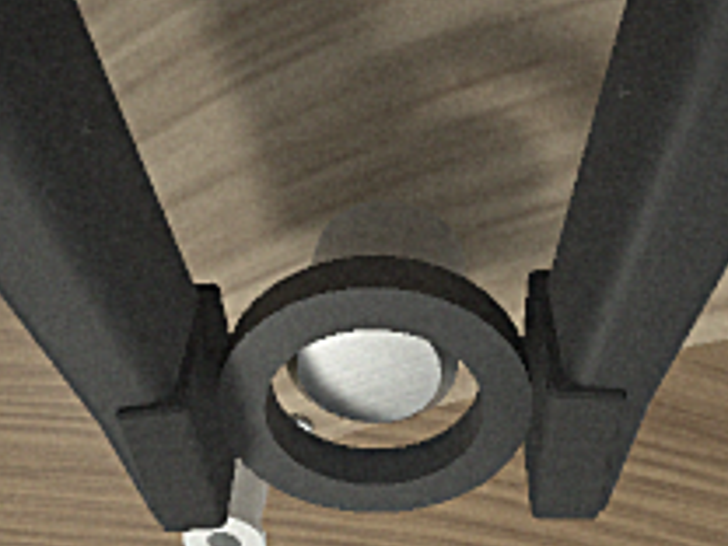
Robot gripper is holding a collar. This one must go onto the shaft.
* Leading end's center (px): [375, 377]
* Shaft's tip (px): [368, 371]
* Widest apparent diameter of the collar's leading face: 303 px
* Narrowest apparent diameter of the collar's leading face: 221 px
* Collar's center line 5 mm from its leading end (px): [374, 405]
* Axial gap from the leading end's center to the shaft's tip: 2 mm
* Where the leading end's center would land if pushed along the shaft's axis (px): [376, 369]
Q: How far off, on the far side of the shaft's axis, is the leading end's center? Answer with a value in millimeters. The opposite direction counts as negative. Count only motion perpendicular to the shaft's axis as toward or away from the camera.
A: -1
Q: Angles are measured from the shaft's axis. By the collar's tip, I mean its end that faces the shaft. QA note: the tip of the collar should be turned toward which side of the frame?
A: Right
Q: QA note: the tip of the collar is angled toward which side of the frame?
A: Left
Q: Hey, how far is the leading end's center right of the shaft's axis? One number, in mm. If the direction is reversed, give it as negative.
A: 1
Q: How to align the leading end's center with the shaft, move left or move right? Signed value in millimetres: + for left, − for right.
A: 1
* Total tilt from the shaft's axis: 5.0°
